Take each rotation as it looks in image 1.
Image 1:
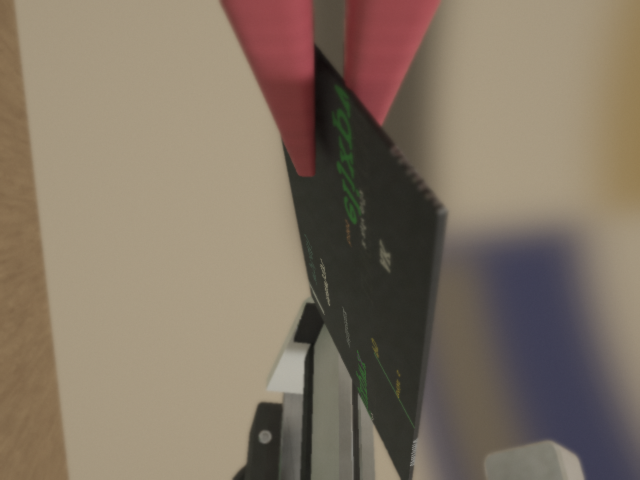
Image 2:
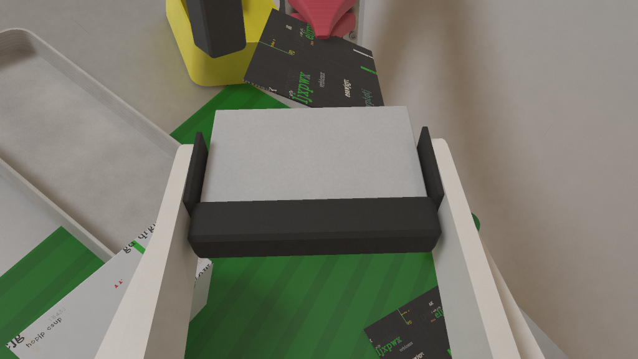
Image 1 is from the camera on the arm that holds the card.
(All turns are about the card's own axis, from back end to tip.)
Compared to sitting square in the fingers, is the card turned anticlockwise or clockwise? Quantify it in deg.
anticlockwise, 23 degrees
